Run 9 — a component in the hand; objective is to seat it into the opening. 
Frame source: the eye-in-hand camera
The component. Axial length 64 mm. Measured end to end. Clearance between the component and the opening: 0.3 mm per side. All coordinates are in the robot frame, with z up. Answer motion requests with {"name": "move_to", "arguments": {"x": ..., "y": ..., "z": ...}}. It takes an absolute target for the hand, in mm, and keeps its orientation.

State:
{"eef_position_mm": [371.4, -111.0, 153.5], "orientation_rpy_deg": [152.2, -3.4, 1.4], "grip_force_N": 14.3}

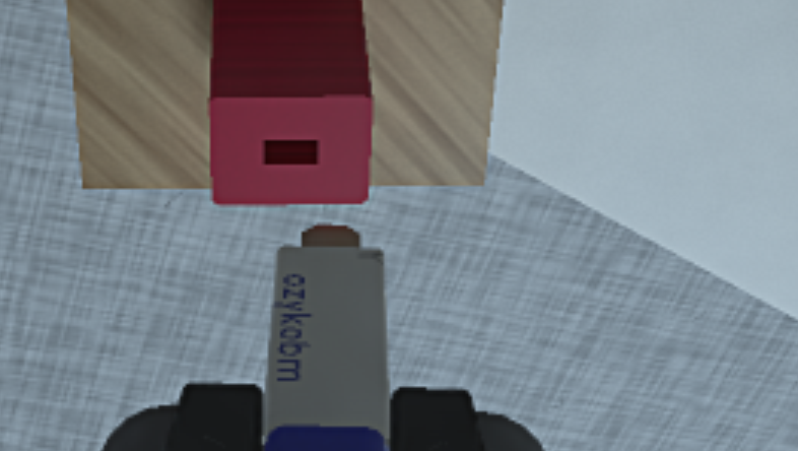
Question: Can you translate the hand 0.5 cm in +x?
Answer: {"name": "move_to", "arguments": {"x": 376.4, "y": -111.0, "z": 153.5}}
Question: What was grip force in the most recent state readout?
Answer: 14.3 N
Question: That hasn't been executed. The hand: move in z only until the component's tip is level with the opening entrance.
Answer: {"name": "move_to", "arguments": {"x": 371.4, "y": -111.0, "z": 129.2}}
